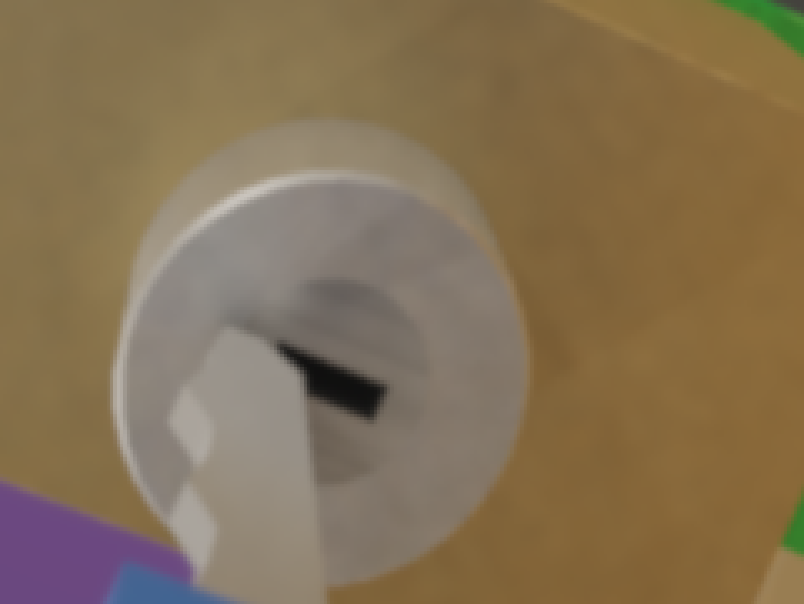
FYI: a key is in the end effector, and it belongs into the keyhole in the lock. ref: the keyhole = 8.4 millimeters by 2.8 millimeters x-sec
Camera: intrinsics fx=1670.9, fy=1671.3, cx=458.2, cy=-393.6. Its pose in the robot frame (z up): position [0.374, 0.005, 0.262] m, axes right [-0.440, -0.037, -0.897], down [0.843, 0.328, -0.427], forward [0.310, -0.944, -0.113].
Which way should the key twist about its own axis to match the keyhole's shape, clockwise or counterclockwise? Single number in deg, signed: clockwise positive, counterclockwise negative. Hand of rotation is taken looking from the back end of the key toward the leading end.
1
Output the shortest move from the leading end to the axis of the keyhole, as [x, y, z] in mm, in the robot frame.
[0.4, 0.2, -6.9]
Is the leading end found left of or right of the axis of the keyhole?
Left
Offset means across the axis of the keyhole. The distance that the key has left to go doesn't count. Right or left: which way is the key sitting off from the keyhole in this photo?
left
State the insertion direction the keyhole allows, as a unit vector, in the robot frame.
[0.36, -0.93, 0.00]
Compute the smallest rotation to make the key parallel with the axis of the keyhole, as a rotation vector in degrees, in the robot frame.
[2, 1, 1]
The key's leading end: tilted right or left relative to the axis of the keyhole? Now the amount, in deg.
Left, 1°
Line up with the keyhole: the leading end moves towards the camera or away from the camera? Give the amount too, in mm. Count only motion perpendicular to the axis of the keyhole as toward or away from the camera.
Away, 3.6 mm
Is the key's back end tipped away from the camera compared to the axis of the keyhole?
Yes
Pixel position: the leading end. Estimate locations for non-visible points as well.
(235, 349)
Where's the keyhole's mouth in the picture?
(326, 381)
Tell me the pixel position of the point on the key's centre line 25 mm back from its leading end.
(242, 577)
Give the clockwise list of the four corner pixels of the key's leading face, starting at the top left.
(226, 325), (260, 338), (244, 372), (211, 360)
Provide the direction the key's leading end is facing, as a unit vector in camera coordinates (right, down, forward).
[-0.15, -0.03, 0.99]
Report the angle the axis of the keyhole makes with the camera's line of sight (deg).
25°
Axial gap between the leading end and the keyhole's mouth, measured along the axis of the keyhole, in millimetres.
1.9 mm
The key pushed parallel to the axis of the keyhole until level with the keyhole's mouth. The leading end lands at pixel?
(235, 336)
